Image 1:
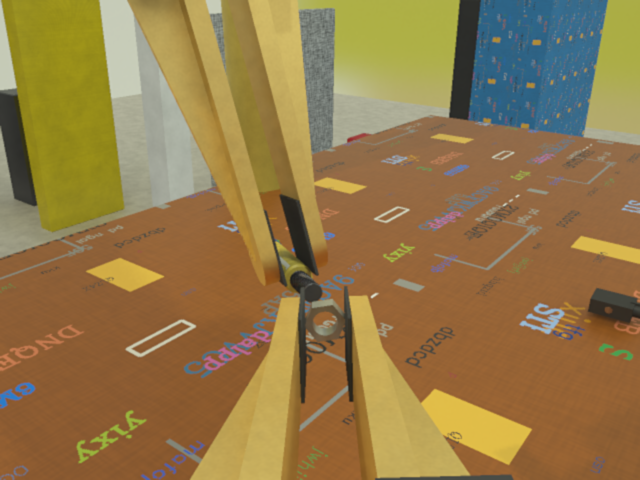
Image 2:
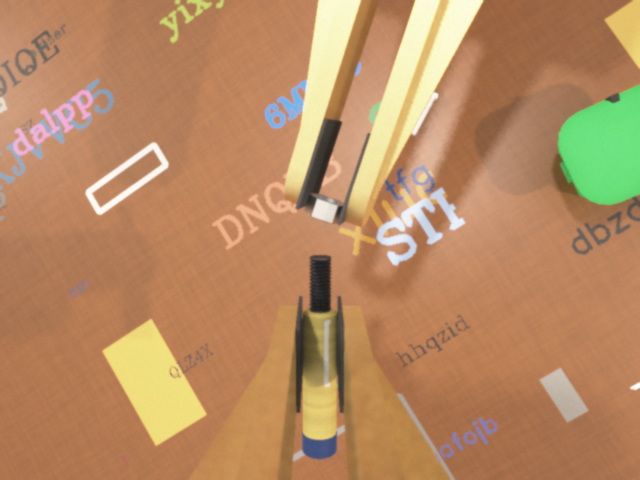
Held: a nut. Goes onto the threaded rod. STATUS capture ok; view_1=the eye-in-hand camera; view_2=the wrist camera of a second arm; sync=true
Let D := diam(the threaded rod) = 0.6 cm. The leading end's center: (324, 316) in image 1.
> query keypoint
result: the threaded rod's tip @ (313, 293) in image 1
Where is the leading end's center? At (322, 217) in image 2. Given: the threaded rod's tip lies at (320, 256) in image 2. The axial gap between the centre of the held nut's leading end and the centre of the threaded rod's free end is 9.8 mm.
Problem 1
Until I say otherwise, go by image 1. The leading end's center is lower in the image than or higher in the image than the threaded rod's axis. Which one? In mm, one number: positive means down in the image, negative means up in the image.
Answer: 3.7
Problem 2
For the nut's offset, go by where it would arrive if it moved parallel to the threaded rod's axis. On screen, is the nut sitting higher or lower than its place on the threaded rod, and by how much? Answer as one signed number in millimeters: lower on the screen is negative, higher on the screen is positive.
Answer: -3.7 mm
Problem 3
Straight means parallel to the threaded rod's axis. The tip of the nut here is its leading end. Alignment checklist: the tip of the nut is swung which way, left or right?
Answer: right
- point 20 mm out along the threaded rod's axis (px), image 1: (336, 316)
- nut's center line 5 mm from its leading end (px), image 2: (328, 200)
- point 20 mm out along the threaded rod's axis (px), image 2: (320, 180)
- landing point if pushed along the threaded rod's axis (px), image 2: (322, 254)
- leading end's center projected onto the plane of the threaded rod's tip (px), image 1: (313, 305)
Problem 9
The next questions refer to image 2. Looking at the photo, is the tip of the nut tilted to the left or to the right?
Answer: To the left.
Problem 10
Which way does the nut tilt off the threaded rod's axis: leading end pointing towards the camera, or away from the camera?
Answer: away
